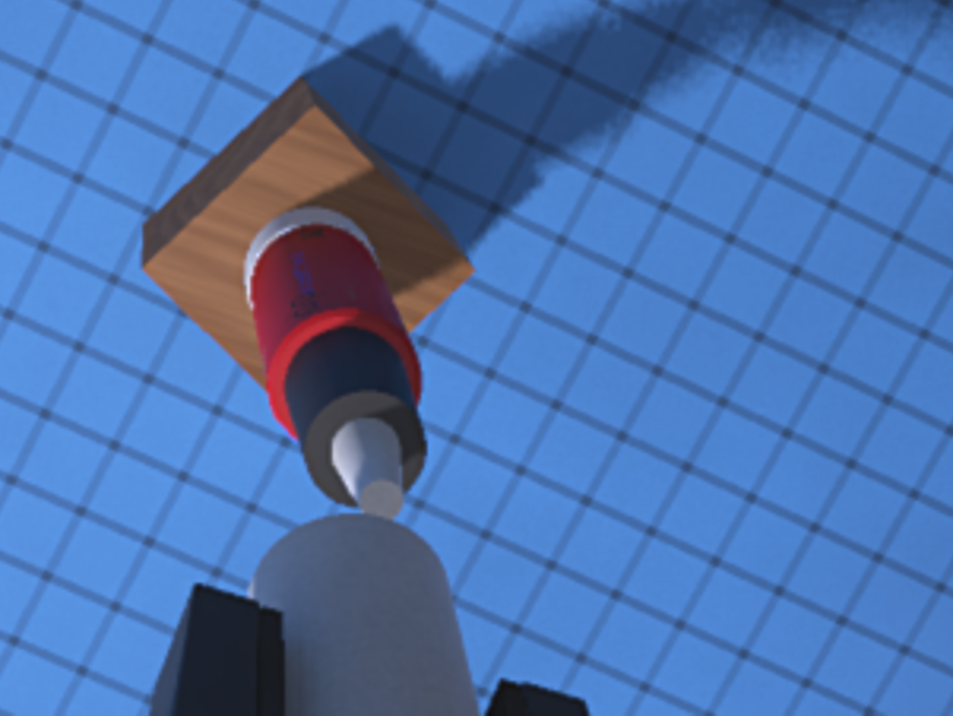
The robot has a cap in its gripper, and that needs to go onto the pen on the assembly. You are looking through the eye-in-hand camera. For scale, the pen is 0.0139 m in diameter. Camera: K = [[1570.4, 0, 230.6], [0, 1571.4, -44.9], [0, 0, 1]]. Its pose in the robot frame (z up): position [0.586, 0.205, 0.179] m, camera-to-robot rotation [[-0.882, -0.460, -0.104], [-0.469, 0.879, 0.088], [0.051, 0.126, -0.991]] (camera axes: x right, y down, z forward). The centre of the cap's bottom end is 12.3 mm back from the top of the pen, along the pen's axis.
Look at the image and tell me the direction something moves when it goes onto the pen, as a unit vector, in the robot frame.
[0.00, 0.00, -1.00]

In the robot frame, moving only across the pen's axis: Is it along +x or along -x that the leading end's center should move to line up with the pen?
-x

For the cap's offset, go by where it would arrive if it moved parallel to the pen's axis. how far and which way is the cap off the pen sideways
5.2 mm left

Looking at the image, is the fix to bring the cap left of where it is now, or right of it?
The fix is to bring it right.

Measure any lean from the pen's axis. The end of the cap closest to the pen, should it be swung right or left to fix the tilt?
It should be swung left.

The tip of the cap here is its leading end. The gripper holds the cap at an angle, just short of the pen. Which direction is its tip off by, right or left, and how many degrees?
Right, 4 degrees

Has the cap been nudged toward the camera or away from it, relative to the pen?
Away from it

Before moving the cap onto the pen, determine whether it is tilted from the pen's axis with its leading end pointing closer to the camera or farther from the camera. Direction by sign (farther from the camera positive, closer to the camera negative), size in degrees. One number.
-7

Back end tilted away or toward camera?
away

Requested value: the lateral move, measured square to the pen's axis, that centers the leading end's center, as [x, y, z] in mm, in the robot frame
[-2.8, -4.5, 0.0]

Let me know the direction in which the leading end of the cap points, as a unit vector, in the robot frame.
[0.04, -0.14, -0.99]

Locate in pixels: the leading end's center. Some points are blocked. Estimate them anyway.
(348, 599)

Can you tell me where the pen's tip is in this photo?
(381, 501)

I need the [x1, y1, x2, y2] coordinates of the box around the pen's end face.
[359, 480, 403, 521]

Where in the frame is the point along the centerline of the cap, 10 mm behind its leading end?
(360, 681)

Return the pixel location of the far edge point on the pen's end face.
(387, 521)

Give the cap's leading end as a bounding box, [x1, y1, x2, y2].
[247, 511, 449, 684]

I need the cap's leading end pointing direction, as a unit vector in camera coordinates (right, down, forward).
[-0.02, -0.26, 0.96]

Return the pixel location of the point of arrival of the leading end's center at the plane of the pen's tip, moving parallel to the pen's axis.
(332, 529)

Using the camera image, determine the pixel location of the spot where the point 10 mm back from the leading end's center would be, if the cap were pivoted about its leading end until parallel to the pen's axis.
(364, 665)

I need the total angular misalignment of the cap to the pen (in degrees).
8 degrees
